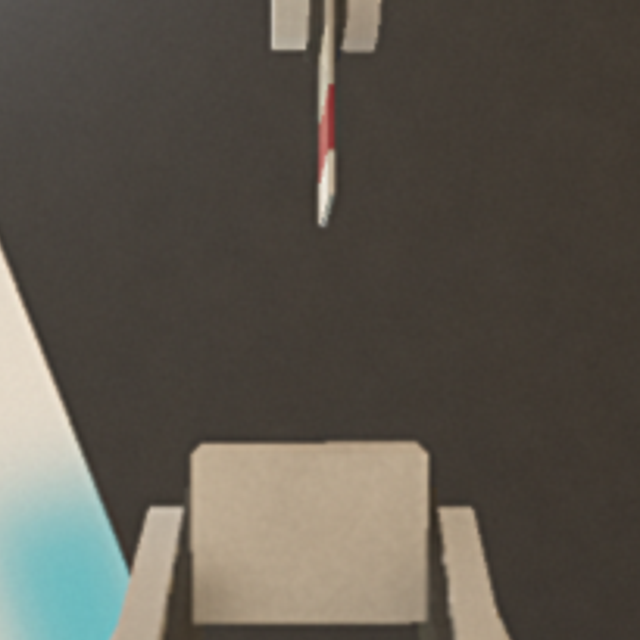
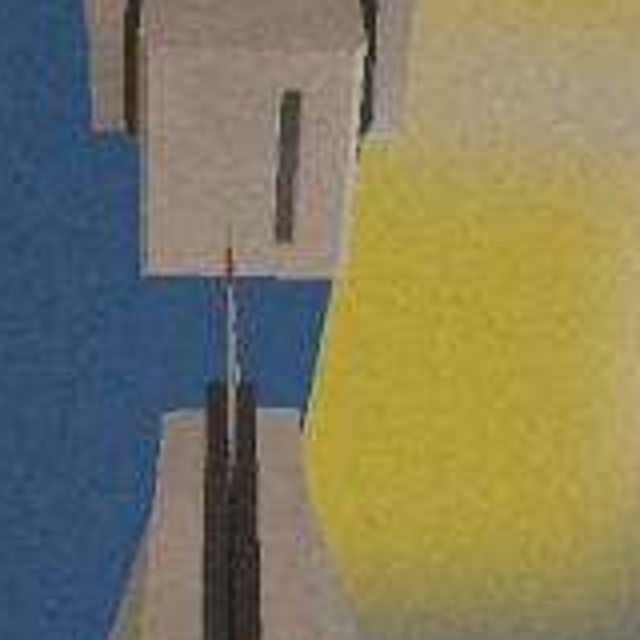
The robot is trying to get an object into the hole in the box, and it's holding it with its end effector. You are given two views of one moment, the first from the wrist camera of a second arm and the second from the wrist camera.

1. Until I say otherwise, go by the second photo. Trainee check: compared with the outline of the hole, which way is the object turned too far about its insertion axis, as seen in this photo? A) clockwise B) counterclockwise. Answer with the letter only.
B

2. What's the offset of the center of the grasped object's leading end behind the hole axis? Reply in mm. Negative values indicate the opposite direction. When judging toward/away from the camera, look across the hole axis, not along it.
0

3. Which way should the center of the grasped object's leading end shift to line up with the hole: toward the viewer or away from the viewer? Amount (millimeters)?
0 mm
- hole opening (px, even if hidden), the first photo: x=273, y=447
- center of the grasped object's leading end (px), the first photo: x=326, y=211
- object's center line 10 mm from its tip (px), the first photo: x=326, y=107
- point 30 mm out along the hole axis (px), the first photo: x=272, y=138
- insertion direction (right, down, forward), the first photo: [0.00, 1.00, 0.07]
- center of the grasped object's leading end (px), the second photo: x=231, y=300
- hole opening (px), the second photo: x=286, y=170
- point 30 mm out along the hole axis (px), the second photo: x=297, y=342
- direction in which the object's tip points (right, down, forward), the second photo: [0.00, -0.62, 0.79]
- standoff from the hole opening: 23 mm
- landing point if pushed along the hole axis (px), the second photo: x=231, y=173
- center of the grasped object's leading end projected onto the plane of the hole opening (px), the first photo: x=327, y=447

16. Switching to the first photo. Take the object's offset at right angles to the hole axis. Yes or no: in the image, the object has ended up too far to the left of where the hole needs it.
No

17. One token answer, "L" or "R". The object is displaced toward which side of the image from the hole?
R
